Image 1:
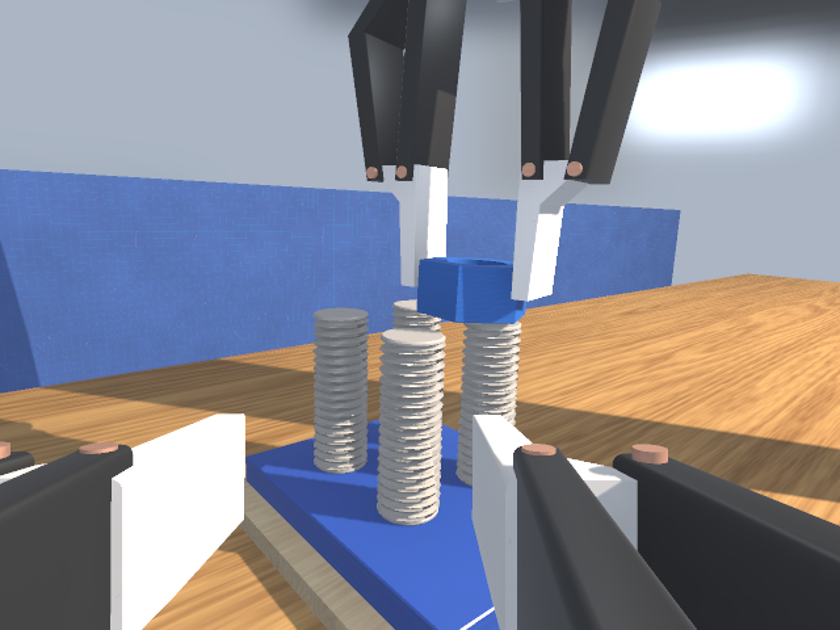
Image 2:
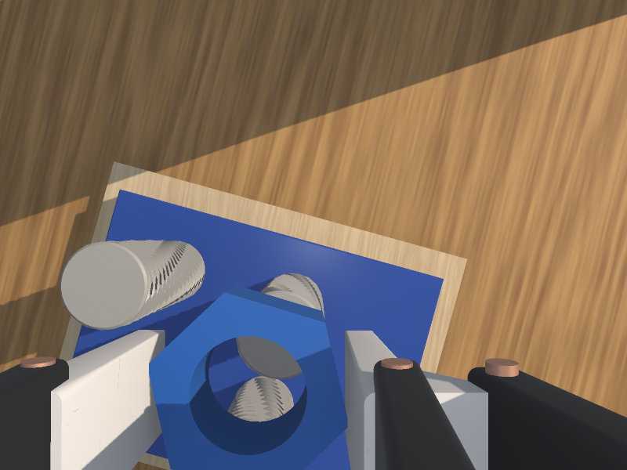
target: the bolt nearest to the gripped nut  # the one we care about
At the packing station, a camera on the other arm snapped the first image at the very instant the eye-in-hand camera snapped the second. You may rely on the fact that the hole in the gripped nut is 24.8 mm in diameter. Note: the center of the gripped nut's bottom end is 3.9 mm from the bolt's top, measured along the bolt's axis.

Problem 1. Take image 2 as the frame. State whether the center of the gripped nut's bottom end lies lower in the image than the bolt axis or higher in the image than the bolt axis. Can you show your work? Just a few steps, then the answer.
Leading end at (258, 371), bolt at (280, 335)
Gap along the axis ≈ 3.9 mm
Pushed straight on, it lands at (259, 367)
Its miss has a component of 32.5 px down in the image
Scale that way ≈ 3.87 px/mm
Offset = 32.5 / 3.87 = 8.4 mm
So: lower
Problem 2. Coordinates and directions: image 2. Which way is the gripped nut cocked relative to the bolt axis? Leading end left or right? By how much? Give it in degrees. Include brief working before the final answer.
Leading end at (258, 371)
20 mm back along its center line: (248, 394)
If it were straight, that would be at (246, 396)
The difference has a component of 1.5 px right
At about 4.74 px/mm, that's 1.5 / 4.74 = 0.3 mm
Its tail end leans asin(0.3 / 20) = 1° that way, so its leading end points left
So: left, 1°
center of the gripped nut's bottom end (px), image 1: (471, 313)
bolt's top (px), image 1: (492, 321)
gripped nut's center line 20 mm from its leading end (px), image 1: (475, 263)
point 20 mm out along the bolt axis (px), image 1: (495, 272)
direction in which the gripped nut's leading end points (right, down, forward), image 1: [-0.06, 0.98, 0.18]
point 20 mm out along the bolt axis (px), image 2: (273, 352)
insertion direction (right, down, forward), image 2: [0.01, 0.01, 1.00]
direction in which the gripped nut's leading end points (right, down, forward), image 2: [-0.01, 0.03, 1.00]
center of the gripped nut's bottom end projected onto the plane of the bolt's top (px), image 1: (471, 323)
